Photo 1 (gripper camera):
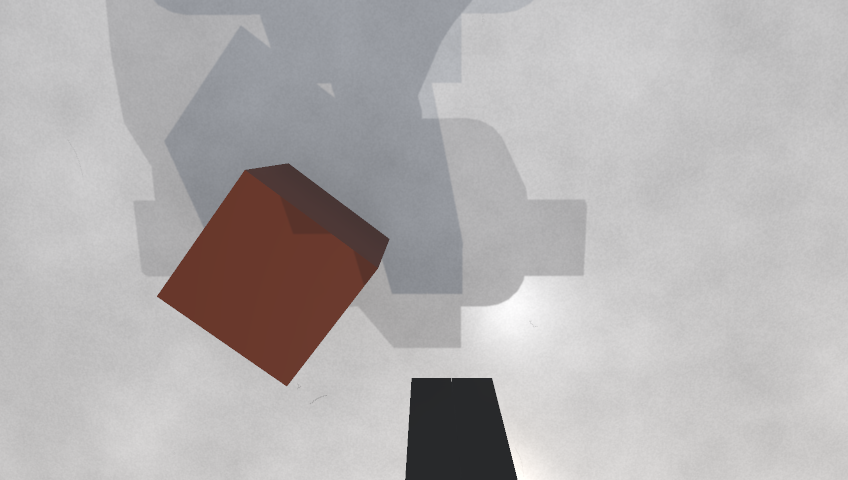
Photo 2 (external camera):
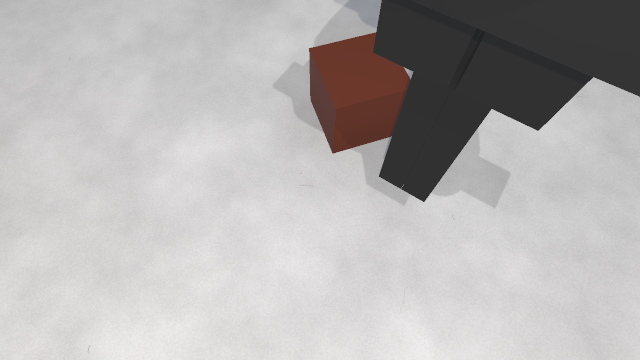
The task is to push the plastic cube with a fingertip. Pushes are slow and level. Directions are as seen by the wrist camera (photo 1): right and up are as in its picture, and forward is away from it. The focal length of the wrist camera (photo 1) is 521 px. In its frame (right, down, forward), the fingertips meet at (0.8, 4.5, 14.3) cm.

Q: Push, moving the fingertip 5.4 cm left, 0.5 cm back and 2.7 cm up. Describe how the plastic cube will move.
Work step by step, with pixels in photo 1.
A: The push goes from (451, 402) to (249, 306).
In photo 1, it goes mostly left.
The center of mass is at (287, 264). Projected to the push's height, it's at (274, 275).
The push's line passes below the center of mass.
Pushing left, below the center of mass, turns it clockwise.
Answer: It slides, and turns clockwise by about 45° (seen from above).
